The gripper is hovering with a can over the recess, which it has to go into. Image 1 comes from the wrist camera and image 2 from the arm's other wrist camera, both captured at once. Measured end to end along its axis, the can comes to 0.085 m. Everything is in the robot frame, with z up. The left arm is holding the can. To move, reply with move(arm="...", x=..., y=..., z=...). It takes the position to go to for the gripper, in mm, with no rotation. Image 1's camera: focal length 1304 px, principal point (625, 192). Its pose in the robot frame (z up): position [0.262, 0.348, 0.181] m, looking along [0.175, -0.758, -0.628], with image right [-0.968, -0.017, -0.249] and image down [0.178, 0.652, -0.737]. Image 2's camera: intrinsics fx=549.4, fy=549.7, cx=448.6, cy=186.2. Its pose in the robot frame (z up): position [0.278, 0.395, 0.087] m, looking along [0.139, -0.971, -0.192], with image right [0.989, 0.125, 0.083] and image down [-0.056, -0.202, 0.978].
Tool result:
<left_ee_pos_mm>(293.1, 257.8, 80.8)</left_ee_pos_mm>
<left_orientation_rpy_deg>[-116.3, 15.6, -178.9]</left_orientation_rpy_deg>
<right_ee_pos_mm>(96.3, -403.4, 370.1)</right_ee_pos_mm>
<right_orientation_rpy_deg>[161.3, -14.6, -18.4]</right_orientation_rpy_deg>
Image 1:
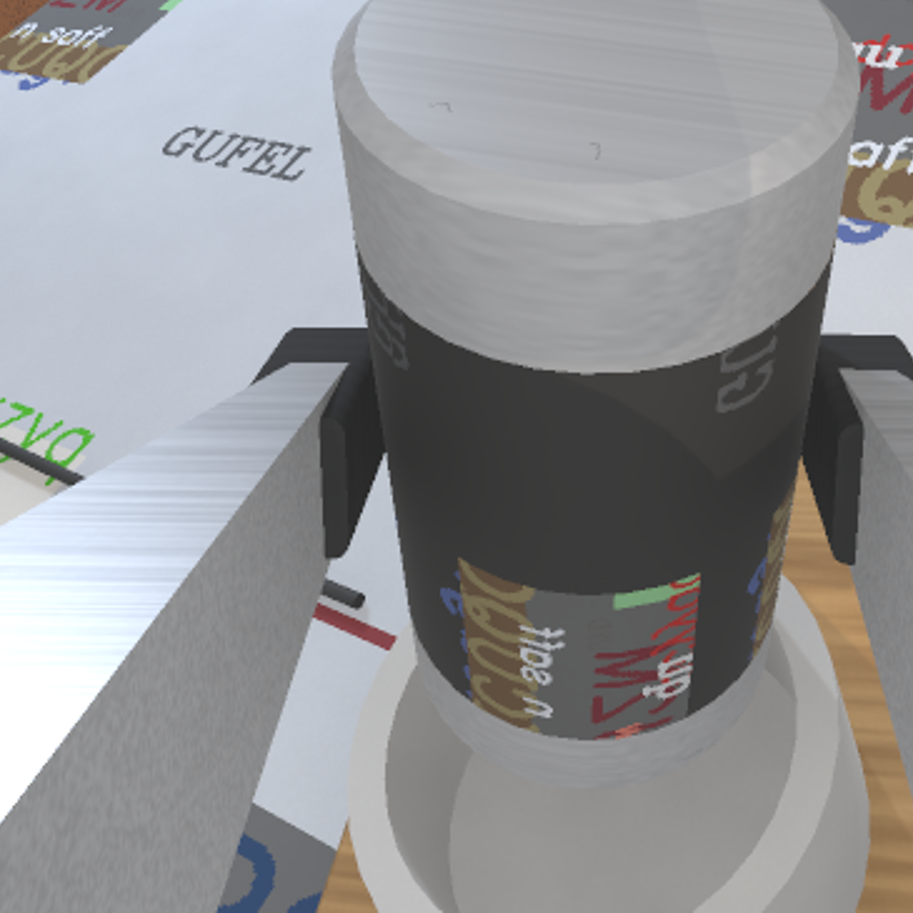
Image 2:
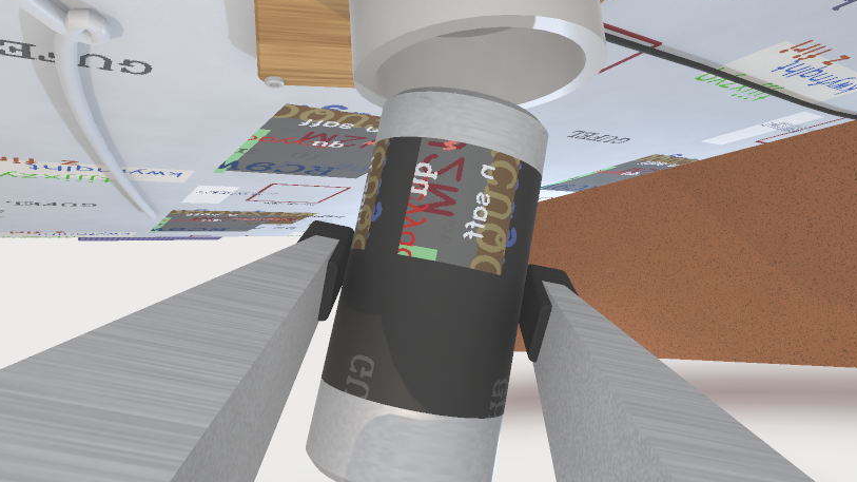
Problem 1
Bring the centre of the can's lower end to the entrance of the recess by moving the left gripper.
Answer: move(arm="left", x=295.7, y=266.2, z=73.1)
